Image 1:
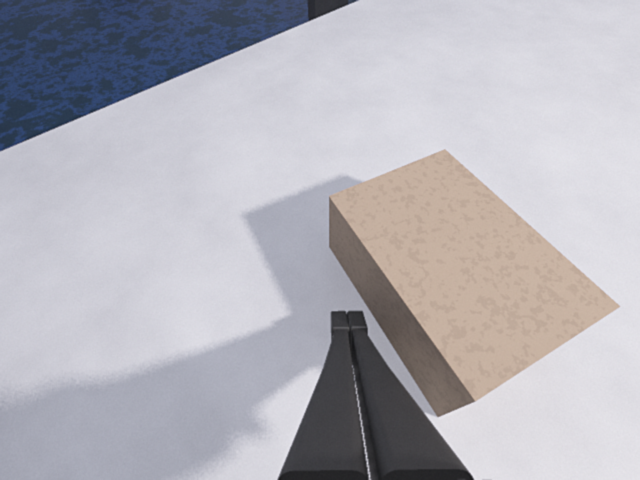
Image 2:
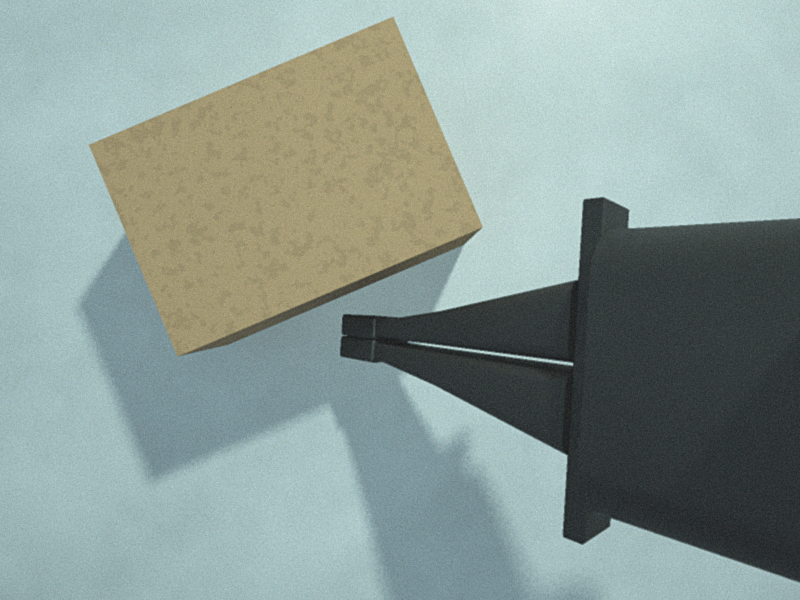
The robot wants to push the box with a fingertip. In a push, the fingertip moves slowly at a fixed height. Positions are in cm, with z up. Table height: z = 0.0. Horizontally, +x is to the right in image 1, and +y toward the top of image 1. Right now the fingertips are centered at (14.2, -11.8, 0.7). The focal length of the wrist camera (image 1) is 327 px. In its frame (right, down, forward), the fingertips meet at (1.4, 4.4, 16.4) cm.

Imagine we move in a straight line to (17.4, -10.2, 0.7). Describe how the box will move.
It slides along with almost no turn.
